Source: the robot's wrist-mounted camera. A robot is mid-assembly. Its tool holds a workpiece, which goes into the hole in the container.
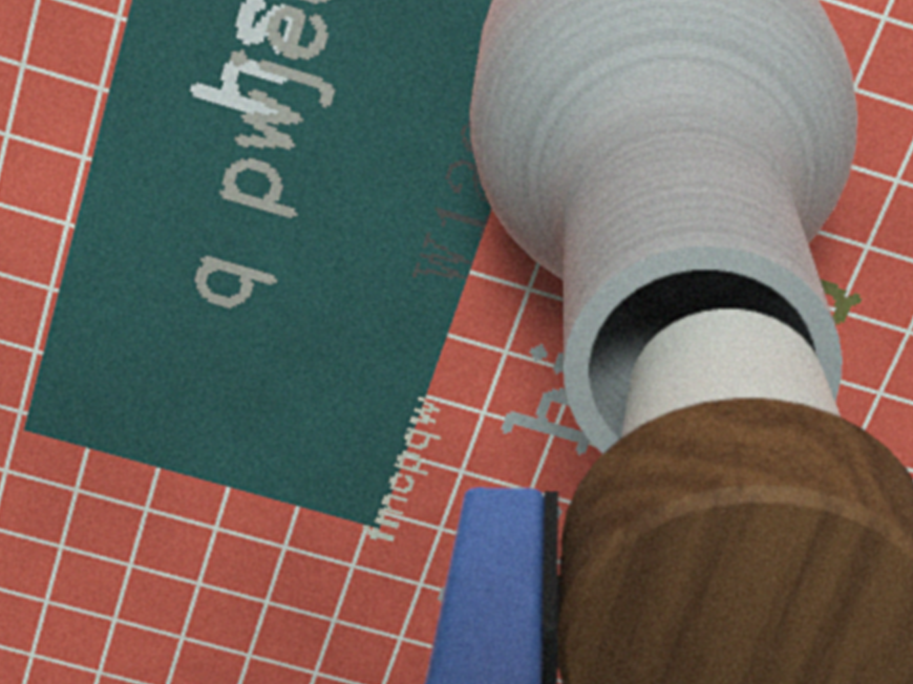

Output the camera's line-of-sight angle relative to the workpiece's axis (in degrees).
35.5 degrees

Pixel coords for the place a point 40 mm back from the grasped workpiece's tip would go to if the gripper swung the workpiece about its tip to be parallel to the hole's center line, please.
(772, 644)

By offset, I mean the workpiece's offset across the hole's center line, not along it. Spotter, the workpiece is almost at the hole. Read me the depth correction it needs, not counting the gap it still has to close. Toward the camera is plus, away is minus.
+1.6 mm

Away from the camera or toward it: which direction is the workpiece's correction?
Toward the camera.

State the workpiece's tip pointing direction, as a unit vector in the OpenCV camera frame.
[0.04, -0.35, 0.94]

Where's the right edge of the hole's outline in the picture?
(816, 353)

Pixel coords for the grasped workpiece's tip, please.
(726, 394)

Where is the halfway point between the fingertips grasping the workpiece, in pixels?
(744, 540)

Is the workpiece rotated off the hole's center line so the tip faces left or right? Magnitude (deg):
Right, 2.2 degrees

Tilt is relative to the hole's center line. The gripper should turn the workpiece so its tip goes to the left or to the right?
So the tip goes to the left.

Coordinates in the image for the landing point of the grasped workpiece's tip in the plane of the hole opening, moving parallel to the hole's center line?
(724, 379)

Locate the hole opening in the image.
(702, 370)

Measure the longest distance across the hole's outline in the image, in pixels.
229 px

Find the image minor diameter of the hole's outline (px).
197 px

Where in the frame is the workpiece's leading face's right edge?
(824, 381)

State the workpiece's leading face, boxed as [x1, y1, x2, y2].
[629, 310, 825, 474]

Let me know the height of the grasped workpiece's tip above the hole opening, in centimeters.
0.31 cm

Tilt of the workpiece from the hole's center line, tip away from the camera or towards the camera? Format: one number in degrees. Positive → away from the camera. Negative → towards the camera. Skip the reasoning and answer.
-1.5

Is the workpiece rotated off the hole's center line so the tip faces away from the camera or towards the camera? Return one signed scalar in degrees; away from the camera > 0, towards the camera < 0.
-1.5

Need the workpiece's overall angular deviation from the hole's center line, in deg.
2.6 degrees
